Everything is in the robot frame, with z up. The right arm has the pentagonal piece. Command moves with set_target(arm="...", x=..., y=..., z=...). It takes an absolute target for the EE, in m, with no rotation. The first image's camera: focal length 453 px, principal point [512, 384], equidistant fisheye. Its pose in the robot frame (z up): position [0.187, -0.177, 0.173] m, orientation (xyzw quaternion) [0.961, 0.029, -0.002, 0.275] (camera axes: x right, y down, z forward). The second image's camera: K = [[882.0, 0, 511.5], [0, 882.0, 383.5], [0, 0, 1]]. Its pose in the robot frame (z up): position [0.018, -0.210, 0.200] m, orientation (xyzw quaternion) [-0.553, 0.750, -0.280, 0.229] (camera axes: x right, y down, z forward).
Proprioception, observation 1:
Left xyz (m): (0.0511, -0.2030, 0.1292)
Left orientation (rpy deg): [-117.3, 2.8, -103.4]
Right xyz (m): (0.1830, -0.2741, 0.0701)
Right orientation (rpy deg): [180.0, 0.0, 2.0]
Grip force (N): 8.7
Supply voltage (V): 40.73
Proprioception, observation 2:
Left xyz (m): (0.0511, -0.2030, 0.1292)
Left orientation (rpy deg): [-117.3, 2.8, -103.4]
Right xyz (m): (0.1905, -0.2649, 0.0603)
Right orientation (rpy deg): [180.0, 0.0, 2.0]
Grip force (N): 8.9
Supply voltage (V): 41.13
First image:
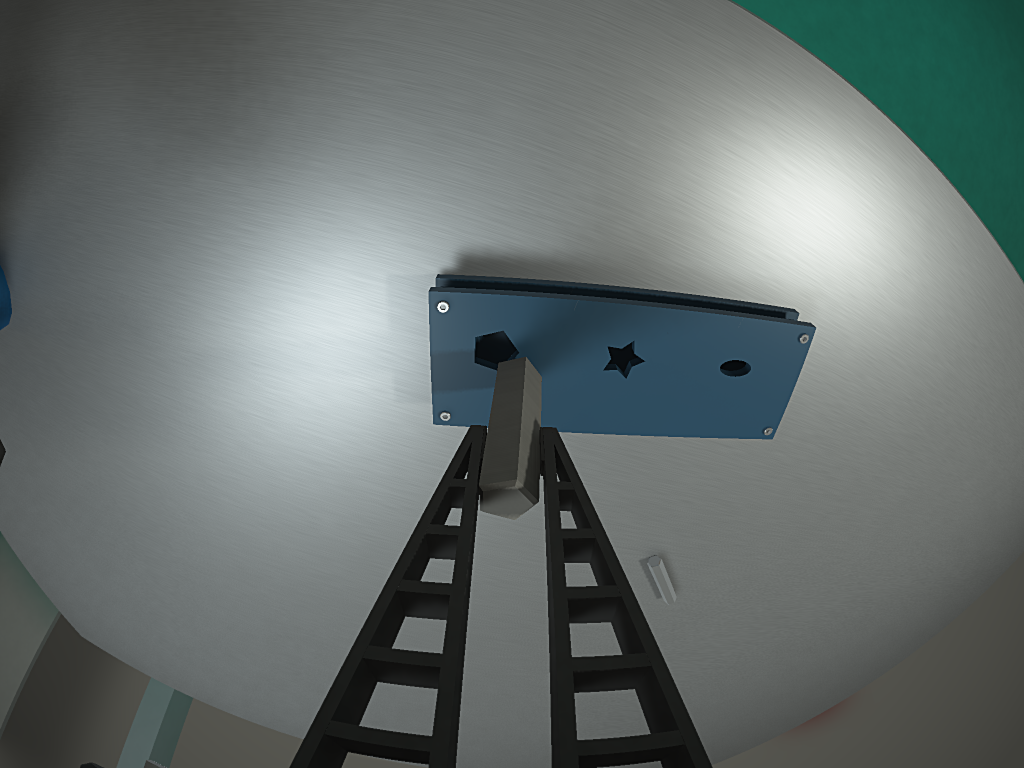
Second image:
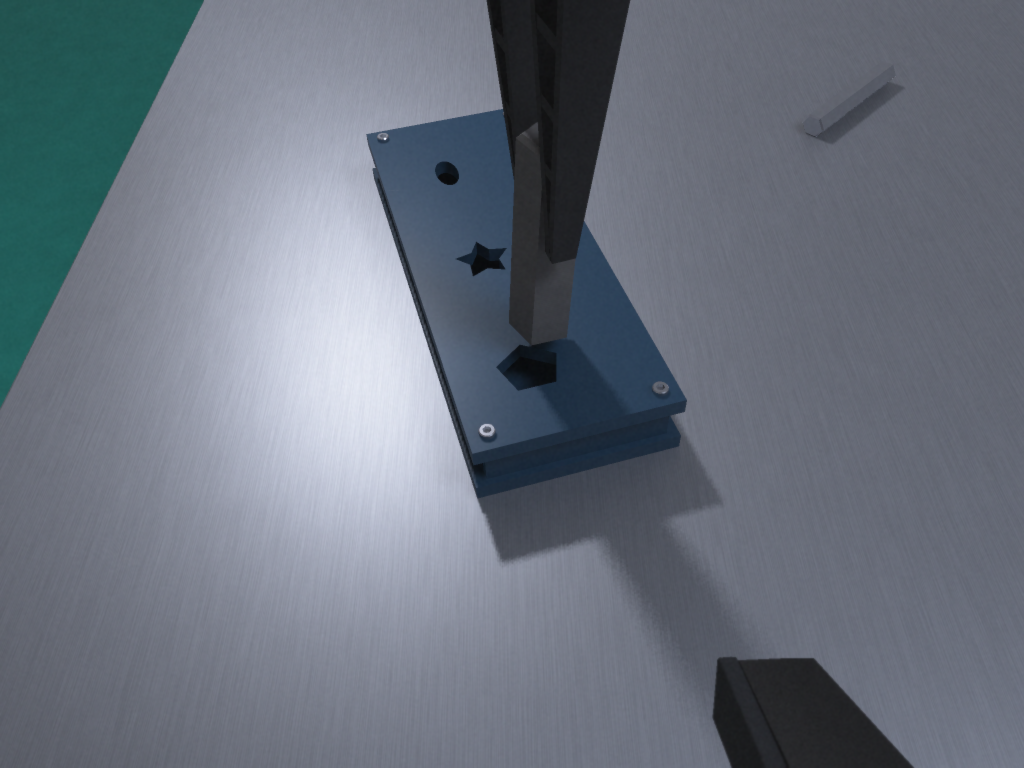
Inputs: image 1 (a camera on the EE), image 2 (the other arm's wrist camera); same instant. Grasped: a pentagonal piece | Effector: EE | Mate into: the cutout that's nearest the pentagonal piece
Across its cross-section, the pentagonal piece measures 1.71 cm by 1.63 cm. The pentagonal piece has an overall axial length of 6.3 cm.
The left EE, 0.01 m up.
set_target(arm="left", x=0.0511, y=-0.2030, z=0.1392)
